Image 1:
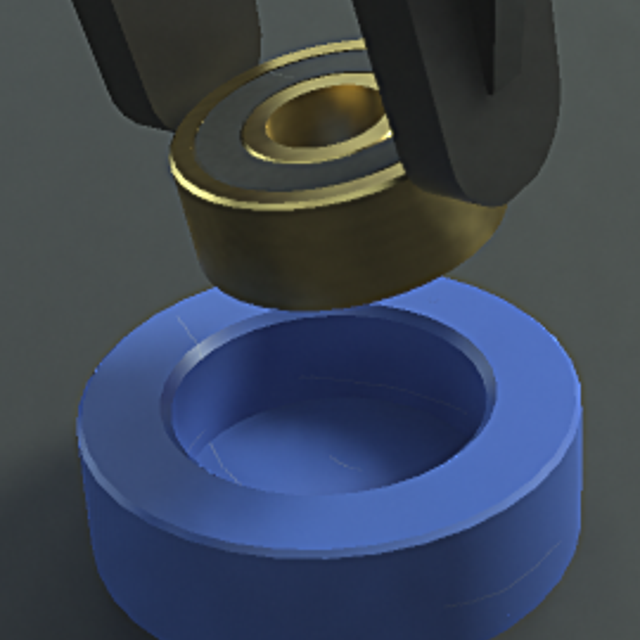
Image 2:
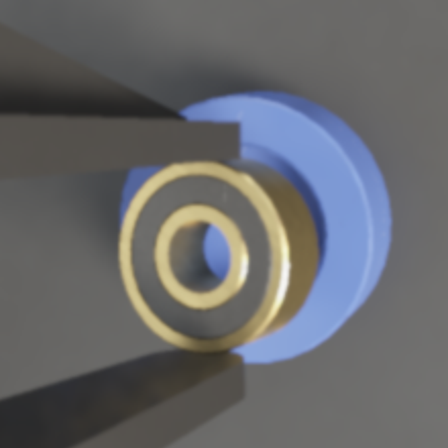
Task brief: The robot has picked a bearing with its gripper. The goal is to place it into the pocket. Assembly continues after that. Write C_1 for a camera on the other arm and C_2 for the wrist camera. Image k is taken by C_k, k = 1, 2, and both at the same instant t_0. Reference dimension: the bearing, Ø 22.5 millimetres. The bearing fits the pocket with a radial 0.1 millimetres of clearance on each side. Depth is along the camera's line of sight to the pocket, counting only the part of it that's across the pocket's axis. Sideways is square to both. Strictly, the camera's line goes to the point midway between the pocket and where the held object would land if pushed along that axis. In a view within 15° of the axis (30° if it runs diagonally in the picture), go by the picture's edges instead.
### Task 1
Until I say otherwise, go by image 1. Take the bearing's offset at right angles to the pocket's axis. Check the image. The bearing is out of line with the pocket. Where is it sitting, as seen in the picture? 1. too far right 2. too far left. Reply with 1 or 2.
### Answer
1
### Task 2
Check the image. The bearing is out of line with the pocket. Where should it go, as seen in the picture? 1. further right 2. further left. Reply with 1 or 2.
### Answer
2
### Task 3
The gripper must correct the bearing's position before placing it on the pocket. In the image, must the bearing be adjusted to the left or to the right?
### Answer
To the left
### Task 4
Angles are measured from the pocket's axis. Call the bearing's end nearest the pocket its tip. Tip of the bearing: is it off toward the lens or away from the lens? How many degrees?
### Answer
Away from the lens, 2.6°
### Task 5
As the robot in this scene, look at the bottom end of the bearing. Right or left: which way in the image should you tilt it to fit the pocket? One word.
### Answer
left
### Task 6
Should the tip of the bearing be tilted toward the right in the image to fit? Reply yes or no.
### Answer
no
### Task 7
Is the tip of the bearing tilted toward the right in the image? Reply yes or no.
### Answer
yes
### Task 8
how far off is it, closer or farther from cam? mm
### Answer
farther, 3.3 mm
